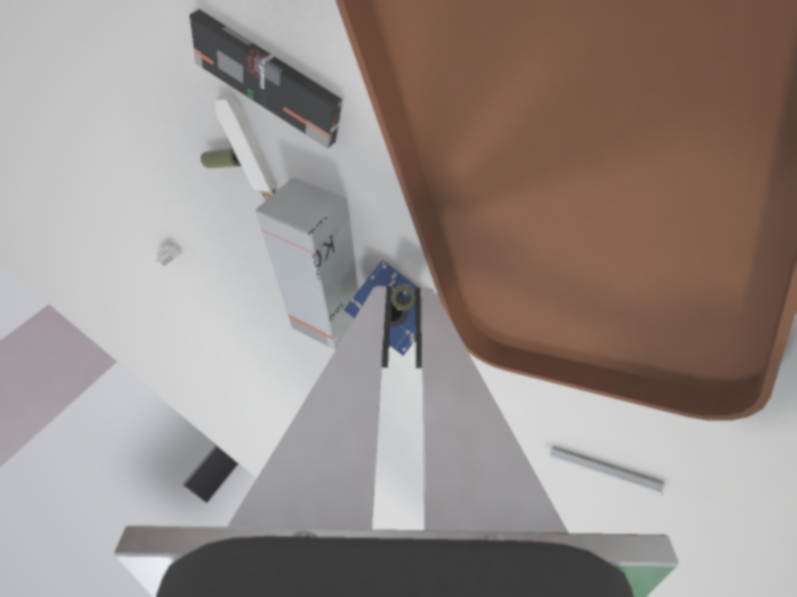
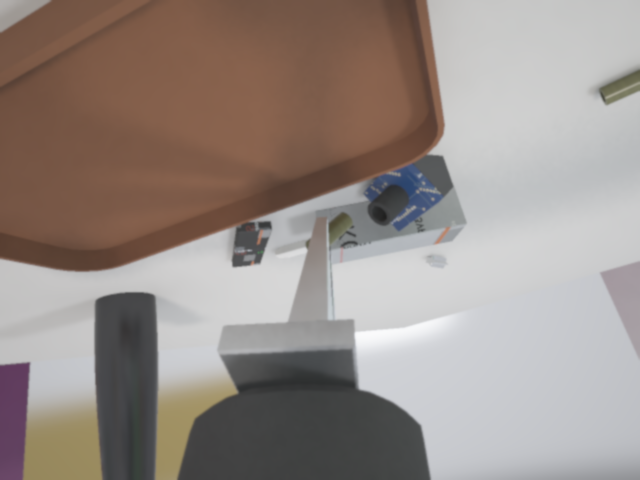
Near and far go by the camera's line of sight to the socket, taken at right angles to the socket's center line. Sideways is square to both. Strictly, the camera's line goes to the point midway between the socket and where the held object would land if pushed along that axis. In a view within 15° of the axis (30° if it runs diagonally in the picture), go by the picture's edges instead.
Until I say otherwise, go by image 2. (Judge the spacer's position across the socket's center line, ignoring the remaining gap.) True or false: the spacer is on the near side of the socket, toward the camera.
False
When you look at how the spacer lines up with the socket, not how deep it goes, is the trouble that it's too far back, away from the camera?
Yes
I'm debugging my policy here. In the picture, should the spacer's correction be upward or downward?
Downward
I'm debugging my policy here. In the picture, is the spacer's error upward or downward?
Upward
